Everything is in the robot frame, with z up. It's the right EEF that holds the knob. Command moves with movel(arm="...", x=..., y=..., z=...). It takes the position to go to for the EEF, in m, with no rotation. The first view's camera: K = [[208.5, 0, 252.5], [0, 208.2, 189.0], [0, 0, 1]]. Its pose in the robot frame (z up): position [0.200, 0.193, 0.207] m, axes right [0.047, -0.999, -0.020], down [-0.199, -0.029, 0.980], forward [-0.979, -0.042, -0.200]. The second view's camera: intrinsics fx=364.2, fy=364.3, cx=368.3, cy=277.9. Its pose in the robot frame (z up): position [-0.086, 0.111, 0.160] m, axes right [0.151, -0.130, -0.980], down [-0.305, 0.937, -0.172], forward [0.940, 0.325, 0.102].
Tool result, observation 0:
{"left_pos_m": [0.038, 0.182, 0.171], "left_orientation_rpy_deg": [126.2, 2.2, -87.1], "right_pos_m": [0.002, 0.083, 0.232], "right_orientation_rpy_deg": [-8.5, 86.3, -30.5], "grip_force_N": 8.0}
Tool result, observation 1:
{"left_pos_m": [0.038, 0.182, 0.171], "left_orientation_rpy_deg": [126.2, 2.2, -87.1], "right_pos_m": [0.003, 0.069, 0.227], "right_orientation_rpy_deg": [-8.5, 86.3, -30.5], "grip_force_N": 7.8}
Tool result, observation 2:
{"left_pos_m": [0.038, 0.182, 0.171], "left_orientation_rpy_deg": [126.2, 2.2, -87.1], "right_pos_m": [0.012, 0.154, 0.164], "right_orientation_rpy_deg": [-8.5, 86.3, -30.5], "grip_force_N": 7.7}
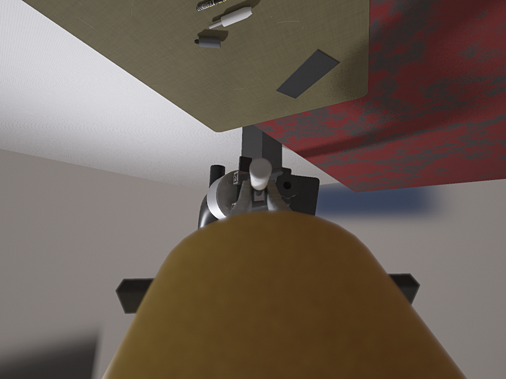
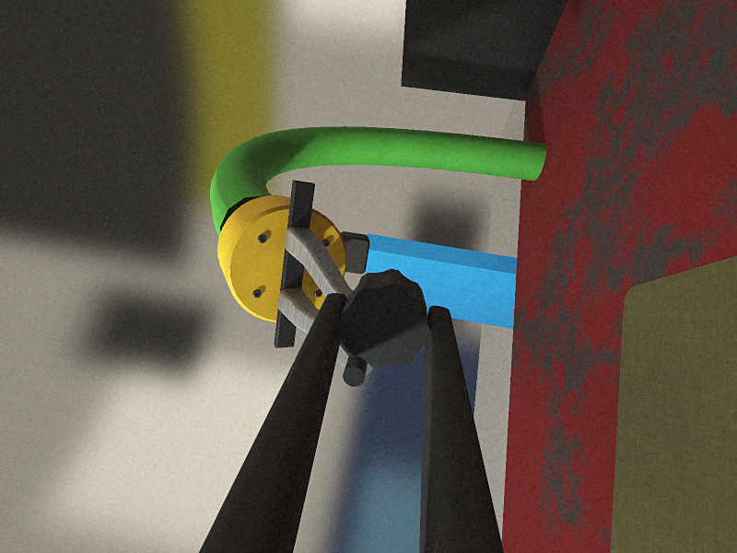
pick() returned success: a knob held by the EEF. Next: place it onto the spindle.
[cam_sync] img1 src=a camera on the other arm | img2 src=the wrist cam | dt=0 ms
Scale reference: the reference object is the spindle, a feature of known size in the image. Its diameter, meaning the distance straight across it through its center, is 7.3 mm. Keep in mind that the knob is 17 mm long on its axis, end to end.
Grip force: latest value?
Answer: 7.7 N
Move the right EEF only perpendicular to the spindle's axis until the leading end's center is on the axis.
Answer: movel(arm="right", x=0.010, y=0.180, z=0.171)
